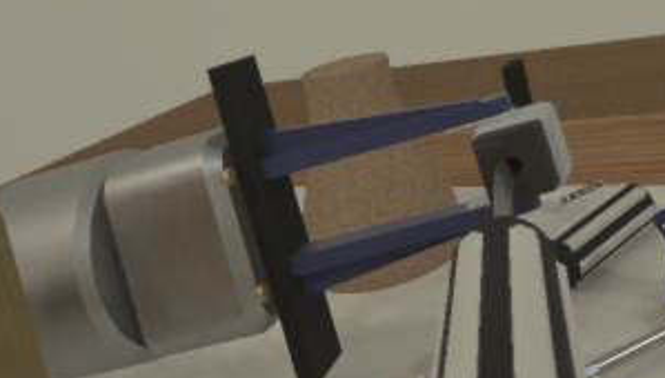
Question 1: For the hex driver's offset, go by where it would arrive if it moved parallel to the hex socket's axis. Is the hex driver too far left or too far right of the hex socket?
left

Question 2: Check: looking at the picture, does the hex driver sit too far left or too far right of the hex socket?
Too far left

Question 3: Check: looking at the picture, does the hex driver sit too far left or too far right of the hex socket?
Too far left

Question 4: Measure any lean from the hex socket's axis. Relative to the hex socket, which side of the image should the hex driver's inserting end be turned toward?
Right

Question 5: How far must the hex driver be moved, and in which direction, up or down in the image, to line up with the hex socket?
1.4 mm up

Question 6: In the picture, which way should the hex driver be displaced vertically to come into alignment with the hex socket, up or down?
Up
